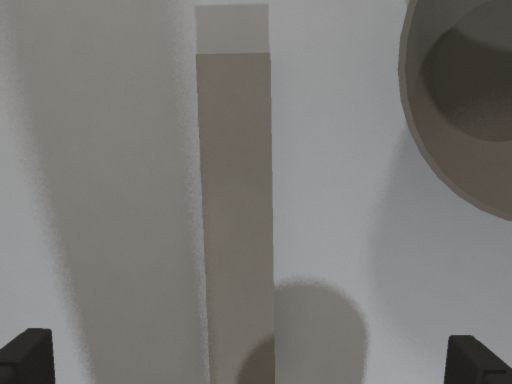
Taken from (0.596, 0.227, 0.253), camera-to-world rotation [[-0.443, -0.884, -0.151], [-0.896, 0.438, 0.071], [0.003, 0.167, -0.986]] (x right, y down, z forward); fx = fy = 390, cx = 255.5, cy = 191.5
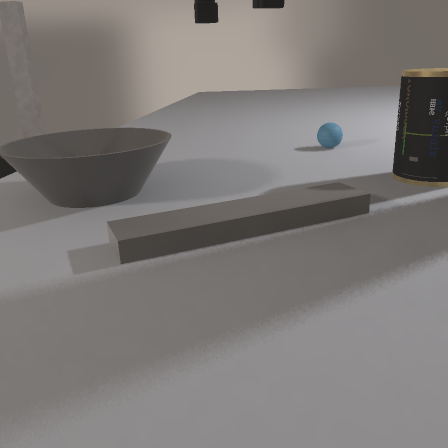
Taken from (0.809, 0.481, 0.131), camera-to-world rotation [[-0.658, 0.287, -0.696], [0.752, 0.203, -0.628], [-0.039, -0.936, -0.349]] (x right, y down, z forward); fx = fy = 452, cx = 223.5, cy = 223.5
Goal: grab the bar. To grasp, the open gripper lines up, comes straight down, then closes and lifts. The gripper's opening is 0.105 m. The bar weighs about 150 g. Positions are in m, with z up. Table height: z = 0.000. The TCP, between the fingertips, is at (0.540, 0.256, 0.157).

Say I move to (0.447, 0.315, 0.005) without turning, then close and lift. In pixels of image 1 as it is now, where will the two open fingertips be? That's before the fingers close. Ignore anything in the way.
(161, 375) and (311, 378)

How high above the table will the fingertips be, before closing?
0.005 m

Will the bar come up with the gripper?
Yes.

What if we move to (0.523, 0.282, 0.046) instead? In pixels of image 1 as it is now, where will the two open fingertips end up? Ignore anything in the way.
(130, 286) and (317, 290)

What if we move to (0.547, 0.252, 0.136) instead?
(88, 298) and (416, 304)

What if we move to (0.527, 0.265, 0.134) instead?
(84, 363) and (399, 368)
